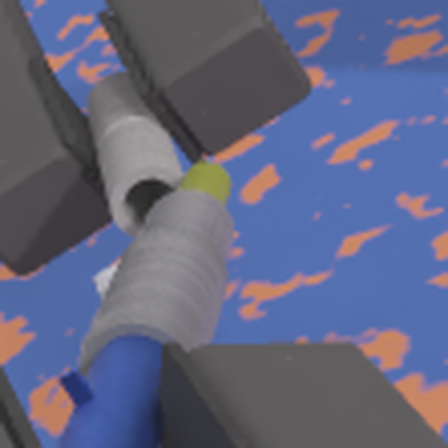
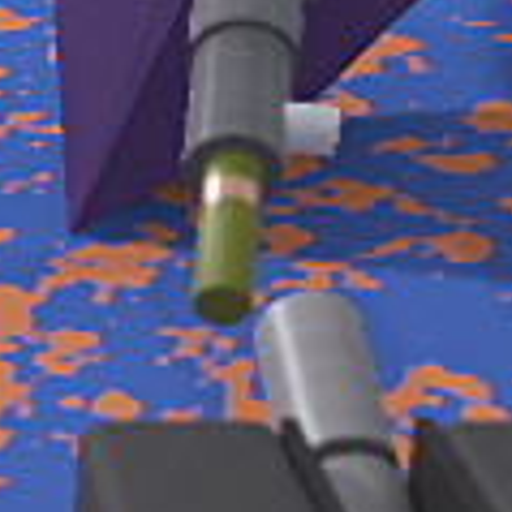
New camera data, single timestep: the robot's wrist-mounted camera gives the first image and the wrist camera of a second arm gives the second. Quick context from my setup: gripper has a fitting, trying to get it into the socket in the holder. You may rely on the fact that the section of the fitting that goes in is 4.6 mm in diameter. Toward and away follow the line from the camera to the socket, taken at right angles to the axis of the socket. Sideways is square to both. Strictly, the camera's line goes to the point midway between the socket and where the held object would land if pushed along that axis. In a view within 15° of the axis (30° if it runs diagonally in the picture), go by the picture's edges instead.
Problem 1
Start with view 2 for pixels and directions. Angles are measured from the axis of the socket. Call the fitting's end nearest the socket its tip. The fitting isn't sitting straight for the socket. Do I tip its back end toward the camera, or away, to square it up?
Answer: Away
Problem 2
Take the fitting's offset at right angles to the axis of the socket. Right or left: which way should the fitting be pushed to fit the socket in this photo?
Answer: It should be pushed to the right.
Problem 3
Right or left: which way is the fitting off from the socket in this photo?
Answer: It's off to the left.
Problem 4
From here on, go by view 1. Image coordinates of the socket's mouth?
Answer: (150, 203)
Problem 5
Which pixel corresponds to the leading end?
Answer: (206, 183)
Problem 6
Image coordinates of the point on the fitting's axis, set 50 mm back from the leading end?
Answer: (135, 376)
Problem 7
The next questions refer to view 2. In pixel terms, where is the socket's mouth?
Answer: (306, 331)
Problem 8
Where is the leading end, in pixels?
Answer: (221, 306)
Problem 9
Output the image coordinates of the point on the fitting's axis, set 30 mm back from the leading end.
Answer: (244, 43)
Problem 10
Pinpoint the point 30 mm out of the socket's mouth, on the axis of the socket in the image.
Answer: (248, 99)
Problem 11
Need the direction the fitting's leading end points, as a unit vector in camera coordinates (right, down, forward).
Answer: [-0.18, 0.76, -0.62]
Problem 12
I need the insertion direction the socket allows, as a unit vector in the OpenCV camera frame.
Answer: [0.00, 0.68, -0.73]
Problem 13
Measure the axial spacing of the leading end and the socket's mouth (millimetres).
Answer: 3.3 mm
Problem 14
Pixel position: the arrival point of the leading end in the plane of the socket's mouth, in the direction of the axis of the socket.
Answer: (227, 334)
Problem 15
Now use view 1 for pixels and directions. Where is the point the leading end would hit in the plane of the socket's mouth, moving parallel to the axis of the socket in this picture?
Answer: (202, 173)
